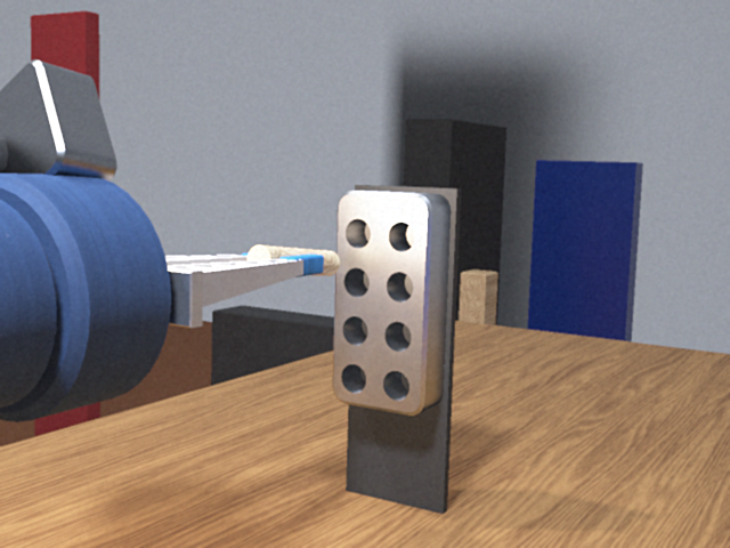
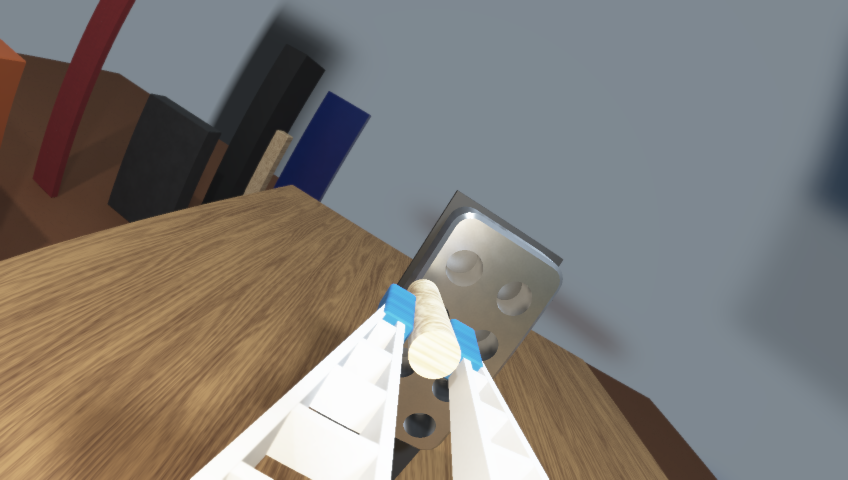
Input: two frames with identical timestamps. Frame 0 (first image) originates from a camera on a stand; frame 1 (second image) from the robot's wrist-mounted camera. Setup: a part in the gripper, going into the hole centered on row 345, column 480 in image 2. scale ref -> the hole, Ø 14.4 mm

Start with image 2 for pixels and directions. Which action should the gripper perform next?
Swing the part's rear end 4 degrees left and 4 degrees farther from the camera, pivoting on its tip. Move the part 19 mm right and 29 mm farther from the camera. Then push it straight in.
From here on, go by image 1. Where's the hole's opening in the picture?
x=399, y=287
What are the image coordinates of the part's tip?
x=329, y=263
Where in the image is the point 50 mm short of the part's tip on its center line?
x=267, y=260
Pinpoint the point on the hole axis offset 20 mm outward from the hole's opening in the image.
x=378, y=291
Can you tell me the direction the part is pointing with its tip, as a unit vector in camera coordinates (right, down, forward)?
[0.50, 0.02, 0.87]
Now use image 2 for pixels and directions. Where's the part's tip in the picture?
x=422, y=295
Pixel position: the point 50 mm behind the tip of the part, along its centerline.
x=432, y=345
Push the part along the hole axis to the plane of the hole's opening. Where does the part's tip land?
x=423, y=286
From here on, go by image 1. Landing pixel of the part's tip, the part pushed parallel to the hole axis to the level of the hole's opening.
x=340, y=262
